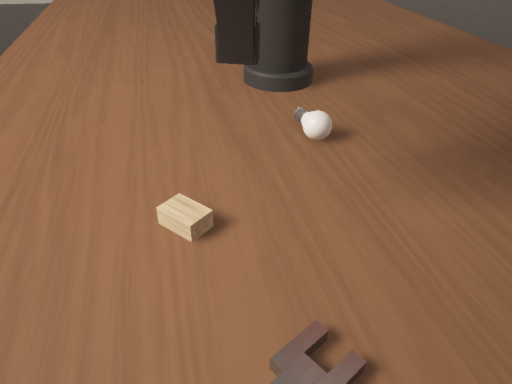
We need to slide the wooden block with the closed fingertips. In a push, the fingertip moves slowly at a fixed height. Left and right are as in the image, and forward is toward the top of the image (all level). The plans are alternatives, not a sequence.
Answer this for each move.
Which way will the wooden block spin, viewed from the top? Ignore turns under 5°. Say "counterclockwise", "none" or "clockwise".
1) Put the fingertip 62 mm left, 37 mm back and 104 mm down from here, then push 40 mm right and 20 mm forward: counterclockwise
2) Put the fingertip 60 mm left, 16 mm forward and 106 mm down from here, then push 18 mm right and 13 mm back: clockwise
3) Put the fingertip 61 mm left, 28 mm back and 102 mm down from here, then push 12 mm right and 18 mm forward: clockwise
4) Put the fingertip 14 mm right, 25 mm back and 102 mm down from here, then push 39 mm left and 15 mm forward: counterclockwise
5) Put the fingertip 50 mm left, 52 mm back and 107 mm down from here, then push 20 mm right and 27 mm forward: counterclockwise
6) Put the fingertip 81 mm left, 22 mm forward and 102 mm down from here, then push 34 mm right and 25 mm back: none
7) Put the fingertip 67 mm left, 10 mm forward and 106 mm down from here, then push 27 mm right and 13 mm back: clockwise
